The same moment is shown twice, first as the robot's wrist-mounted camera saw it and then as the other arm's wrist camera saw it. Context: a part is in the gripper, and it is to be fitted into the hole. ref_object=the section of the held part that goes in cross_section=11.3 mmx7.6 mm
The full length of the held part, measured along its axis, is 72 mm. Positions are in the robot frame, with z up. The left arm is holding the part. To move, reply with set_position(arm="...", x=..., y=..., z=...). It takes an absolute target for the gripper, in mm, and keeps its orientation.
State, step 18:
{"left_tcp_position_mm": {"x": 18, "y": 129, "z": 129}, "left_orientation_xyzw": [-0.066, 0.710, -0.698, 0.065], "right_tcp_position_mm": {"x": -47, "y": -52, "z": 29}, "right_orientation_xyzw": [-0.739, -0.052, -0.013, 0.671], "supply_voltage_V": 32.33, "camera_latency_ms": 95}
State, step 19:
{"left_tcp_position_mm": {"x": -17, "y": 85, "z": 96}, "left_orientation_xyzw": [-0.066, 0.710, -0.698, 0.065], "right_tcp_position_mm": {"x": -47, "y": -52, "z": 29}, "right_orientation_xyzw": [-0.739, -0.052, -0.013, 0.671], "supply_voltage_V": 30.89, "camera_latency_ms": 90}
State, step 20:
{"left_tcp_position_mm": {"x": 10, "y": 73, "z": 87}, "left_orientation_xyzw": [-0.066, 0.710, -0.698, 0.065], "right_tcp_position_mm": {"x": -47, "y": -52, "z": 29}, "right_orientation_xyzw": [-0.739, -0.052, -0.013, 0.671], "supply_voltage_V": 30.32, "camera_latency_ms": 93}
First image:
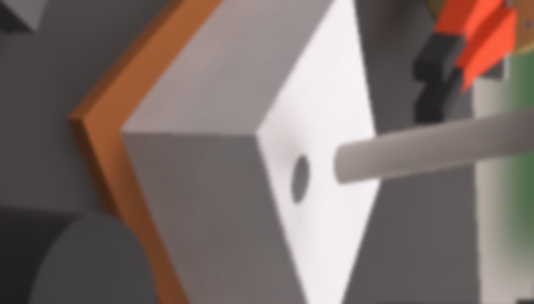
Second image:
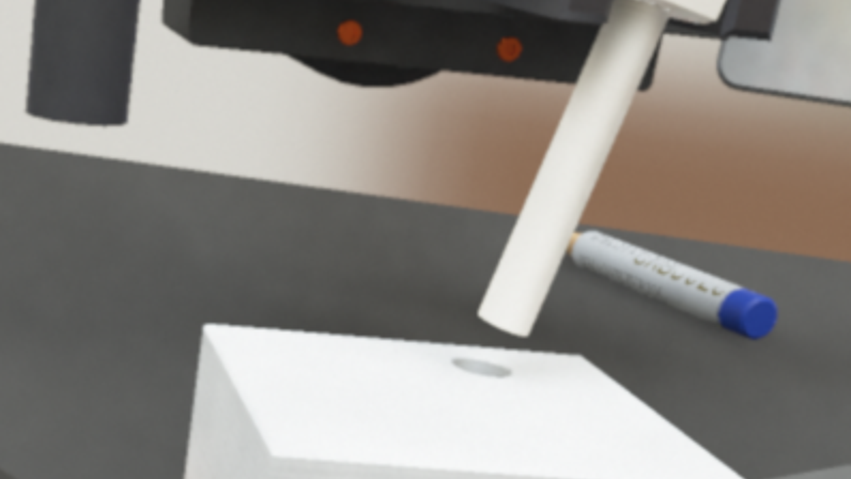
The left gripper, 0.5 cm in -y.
set_position(arm="left", x=10, y=68, z=87)
